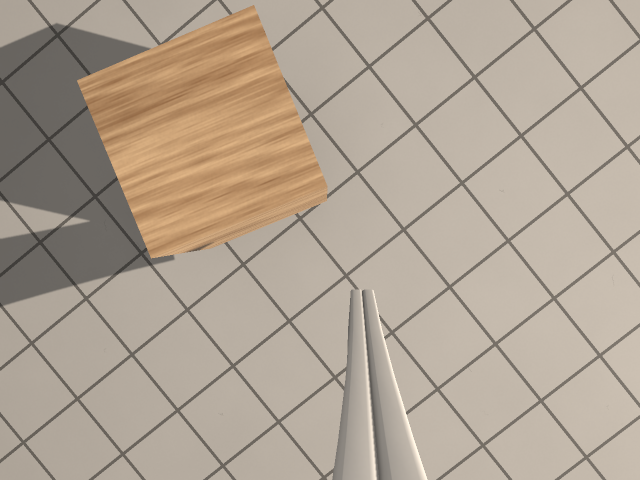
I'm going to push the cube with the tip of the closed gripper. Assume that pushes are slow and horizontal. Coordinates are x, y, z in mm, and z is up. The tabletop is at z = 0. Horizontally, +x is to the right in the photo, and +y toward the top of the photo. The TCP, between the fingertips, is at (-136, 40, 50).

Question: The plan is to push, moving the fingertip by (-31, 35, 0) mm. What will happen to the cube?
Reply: It slides along with almost no turn.
